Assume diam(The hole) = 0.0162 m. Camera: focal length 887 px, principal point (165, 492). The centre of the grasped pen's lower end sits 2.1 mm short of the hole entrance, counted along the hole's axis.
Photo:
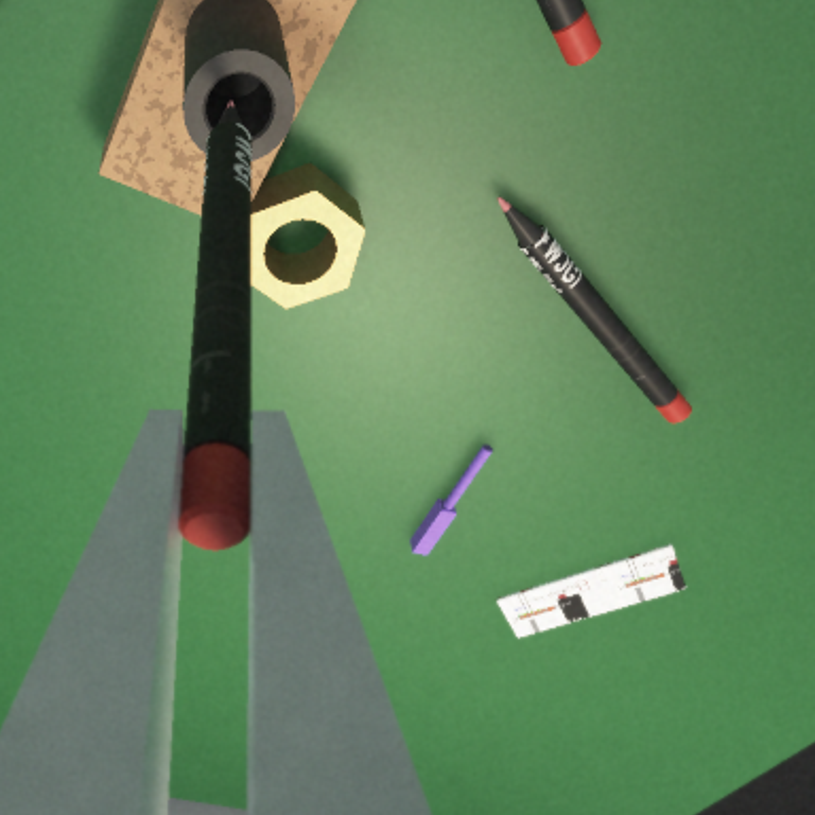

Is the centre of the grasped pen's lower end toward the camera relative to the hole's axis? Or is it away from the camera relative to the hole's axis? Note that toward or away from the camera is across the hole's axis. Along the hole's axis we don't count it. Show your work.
Leading end at (230, 103), hole at (238, 109)
Gap along the axis ≈ 2.1 mm
Pushed straight in, it lands at (230, 99)
Its miss has a component of 10.5 px toward the camera
Scale that way ≈ 4.15 px/mm
Offset = 10.5 / 4.15 = 2.5 mm
So: toward
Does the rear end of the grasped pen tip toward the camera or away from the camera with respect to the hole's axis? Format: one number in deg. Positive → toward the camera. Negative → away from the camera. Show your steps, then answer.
If it were straight, the grasped pen would be seen about 21° from end-on
It's seen about 24° from end-on
Its rear end leans 24 - 21 = 3° away from the camera, so its leading end points toward the camera
So: -3
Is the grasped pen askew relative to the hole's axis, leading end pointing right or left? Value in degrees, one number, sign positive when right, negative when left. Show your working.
Leading end at (230, 103)
50 mm back along its center line: (226, 213)
If it were straight, that would be at (237, 201)
The difference has a component of 11.9 px left
At about 4.97 px/mm, that's 11.9 / 4.97 = 2.4 mm
Its rear end leans asin(2.4 / 50) = 3° that way, so its leading end points right
So: 3
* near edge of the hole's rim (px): (236, 75)
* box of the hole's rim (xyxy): [205, 74, 272, 141]
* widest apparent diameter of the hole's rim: 68 px
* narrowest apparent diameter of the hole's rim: 65 px
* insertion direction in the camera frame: [0.03, -0.71, 0.71]
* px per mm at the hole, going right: 4.1
